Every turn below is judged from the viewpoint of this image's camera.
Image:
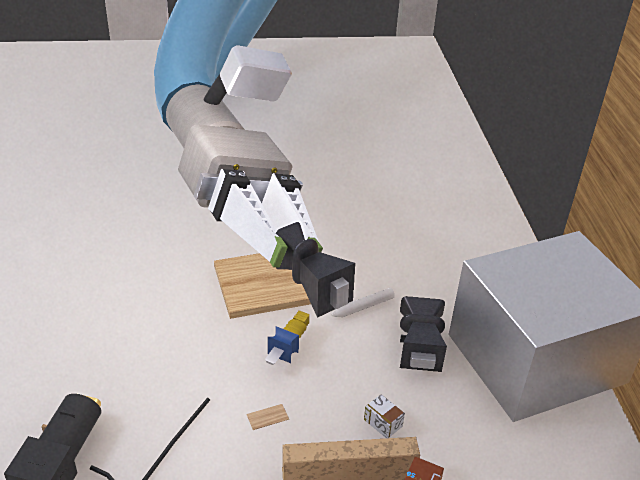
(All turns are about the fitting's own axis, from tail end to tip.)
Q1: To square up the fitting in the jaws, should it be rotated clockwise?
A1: yes
